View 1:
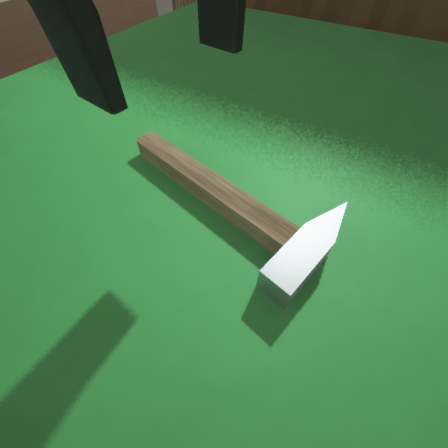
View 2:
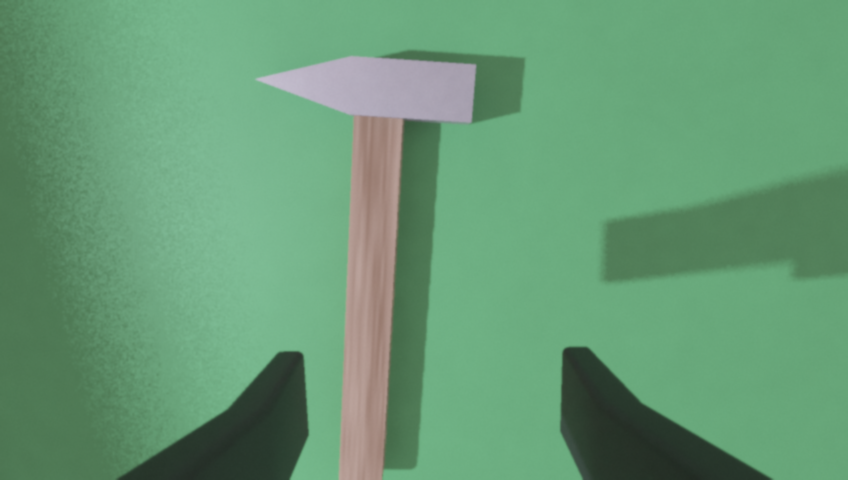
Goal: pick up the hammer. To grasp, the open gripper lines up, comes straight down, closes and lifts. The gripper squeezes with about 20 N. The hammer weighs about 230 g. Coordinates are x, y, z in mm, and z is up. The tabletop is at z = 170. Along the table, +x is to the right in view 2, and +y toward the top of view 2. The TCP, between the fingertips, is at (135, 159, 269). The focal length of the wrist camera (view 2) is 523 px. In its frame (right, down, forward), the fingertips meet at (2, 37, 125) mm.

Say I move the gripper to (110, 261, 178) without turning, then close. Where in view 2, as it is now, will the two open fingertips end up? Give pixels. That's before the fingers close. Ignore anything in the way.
(286, 32) and (447, 28)

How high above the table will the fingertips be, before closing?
8 mm

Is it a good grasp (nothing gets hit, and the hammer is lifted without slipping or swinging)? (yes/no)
no
